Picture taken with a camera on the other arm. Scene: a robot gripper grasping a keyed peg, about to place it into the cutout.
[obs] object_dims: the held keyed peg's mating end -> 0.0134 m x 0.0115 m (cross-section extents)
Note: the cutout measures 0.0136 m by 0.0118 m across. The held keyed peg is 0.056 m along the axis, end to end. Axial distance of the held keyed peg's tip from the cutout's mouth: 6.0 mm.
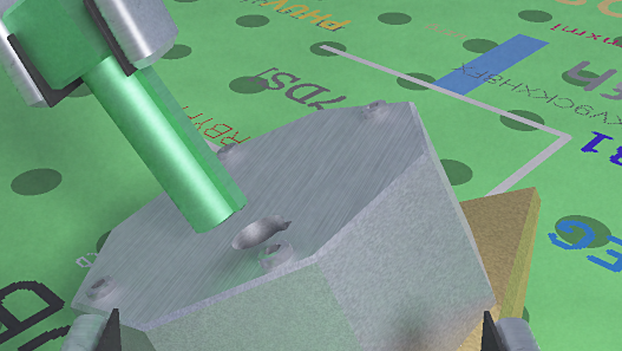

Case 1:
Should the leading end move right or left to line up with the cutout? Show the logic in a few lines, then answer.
Leading end at [220, 216], cutout at [258, 231]
Gap along the axis ≈ 6.0 mm
Pushed straight in, it lands at [233, 240]
Its miss has a component of 25.6 px left
Scale that way ≈ 4.99 px/mm
Offset = 25.6 / 4.99 = 5.1 mm
Answer: right
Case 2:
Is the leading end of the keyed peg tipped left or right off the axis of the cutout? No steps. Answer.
right
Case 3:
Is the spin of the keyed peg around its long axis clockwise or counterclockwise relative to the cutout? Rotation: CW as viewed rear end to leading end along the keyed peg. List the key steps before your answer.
Across its leading end, its midline runs from [205, 233] to [234, 200]
Matched to the cutout, that would run from [206, 232] to [232, 201]
So it's rolled about 5° clockwise
Answer: clockwise
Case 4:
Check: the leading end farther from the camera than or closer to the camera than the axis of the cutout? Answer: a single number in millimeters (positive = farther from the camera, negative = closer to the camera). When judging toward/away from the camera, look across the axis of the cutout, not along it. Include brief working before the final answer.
Leading end at [220, 216], cutout at [258, 231]
Gap along the axis ≈ 6.0 mm
Pushed straight in, it lands at [233, 240]
Its miss has a component of 4.0 px farther from the camera
Scale that way ≈ 1.83 px/mm
Offset = 4.0 / 1.83 = 2.2 mm
Answer: 2.2
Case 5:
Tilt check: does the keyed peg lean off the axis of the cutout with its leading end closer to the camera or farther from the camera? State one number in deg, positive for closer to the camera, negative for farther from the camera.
6
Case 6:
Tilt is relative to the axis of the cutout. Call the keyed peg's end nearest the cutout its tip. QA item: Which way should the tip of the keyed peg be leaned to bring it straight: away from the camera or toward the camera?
The tip should be leaned 6° away from the camera.
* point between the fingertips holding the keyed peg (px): [107, 77]
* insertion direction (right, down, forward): [0.43, 0.86, 0.28]
